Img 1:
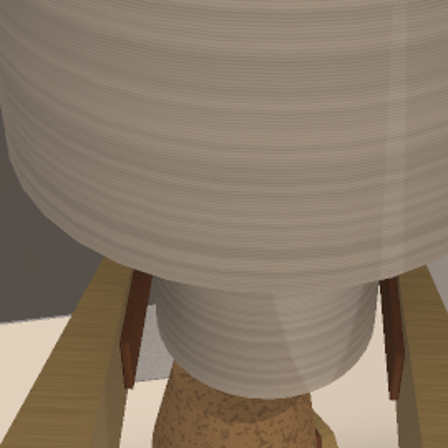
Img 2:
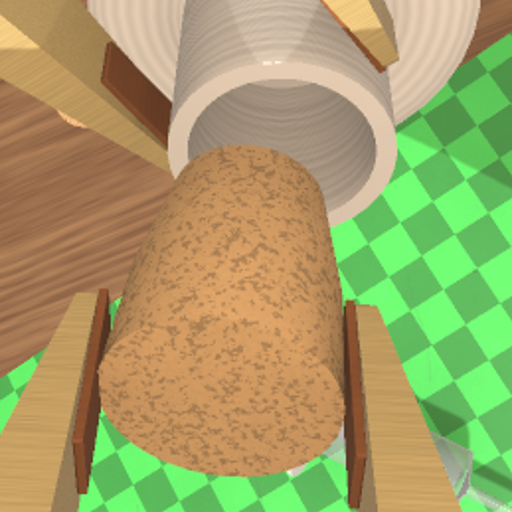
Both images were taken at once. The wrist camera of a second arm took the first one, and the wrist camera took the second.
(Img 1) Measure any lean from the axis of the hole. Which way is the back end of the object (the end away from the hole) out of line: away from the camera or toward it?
Toward it

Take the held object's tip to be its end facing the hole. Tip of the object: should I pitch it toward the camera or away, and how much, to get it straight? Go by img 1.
Toward, 3°

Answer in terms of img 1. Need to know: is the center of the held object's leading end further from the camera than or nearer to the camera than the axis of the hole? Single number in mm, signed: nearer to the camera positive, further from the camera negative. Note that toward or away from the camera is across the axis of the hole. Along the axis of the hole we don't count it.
2.8

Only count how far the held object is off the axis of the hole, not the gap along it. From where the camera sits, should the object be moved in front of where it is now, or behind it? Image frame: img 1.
behind

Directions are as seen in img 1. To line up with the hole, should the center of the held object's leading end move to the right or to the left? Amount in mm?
4.2 mm right

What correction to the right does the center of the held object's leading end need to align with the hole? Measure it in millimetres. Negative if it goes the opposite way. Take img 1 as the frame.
4.2
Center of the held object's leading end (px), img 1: [240, 366]
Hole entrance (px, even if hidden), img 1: [265, 307]
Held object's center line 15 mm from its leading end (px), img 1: [235, 425]
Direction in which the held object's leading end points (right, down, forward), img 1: [0.06, -0.87, -0.49]
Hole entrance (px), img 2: [281, 153]
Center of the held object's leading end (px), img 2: [248, 203]
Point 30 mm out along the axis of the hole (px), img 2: [281, 293]
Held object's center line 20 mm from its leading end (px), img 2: [233, 300]
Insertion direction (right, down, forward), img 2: [0.06, -0.62, 0.78]
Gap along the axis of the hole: 11.8 mm
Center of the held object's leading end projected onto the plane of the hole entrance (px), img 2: [249, 153]
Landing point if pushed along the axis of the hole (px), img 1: [240, 319]
